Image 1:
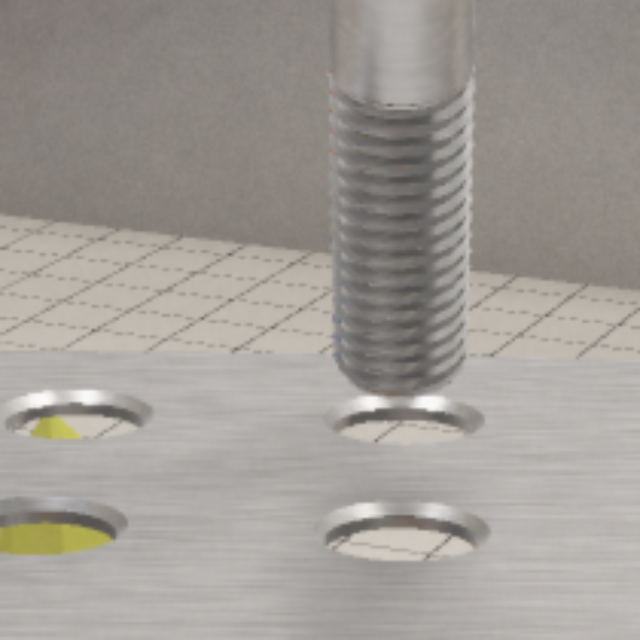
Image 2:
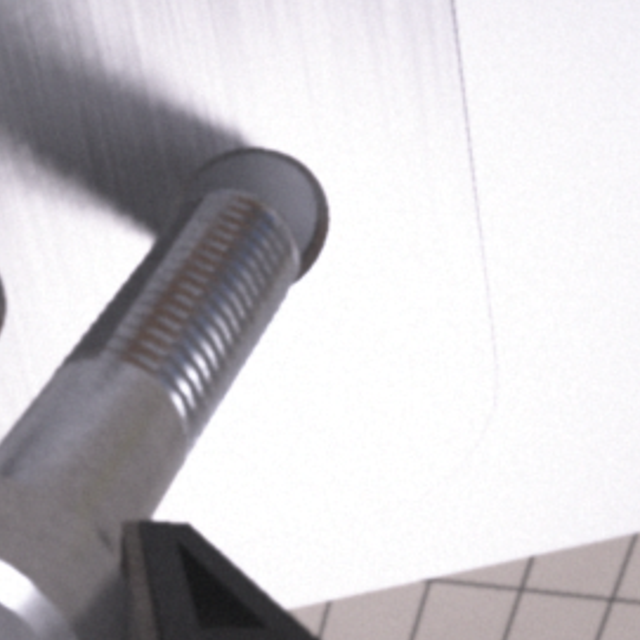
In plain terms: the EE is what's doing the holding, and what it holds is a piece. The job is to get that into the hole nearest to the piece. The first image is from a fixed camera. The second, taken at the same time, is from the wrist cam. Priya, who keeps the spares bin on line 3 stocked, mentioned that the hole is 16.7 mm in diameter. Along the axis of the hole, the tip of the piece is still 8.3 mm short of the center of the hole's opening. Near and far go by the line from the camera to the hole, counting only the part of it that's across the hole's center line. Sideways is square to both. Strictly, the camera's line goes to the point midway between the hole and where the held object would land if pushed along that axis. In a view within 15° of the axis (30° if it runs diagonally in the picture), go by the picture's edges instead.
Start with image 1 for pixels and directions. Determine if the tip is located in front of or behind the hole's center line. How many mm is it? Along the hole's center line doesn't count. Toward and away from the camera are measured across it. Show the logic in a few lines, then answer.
Image 1: tip at (400, 358), hole at (404, 418)
Image 2: tip at (233, 252), hole at (249, 226)
Let g be the gap along the axis, d the offset away from image 1's camera, and s the offset to the right in image 1
s ≈ -0.6 mm
In image 1 it looks 7.0 mm out along the axis: 0.95 g + 0.3 d = 7.0
In image 2 it looks -2.7 mm across the axis (right is positive): 0.98 d - 0.19 s = -2.7
Solving: g = 8.3 mm, d = -2.9 mm
Answer: In front, 2.9 mm
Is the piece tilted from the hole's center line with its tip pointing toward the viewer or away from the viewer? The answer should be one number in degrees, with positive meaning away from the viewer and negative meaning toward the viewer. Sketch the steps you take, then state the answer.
If it were straight, the piece would be seen about 73° from end-on
It's seen about 49° from end-on
Its tail end leans 73 - 49 = 24° toward the viewer, so its tip points away from the viewer
Answer: 24
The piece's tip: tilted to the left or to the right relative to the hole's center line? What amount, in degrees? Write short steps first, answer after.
Tip at (400, 358)
30 mm back along its center line: (401, 149)
If it were straight, that would be at (404, 101)
The difference has a component of 2.5 px to the left
At about 8.97 px/mm, that's 2.5 / 8.97 = 0.3 mm
Its tail end leans asin(0.3 / 30) = 1° that way, so its tip points to the right
Answer: Right, 1°
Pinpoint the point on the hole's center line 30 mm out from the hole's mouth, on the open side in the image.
(408, 168)
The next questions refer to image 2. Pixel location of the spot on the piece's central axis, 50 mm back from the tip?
(79, 477)
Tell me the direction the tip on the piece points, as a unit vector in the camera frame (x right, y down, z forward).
[0.40, -0.54, 0.74]
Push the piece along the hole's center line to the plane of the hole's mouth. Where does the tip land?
(224, 228)
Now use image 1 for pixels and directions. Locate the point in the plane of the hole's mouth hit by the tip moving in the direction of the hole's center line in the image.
(399, 426)
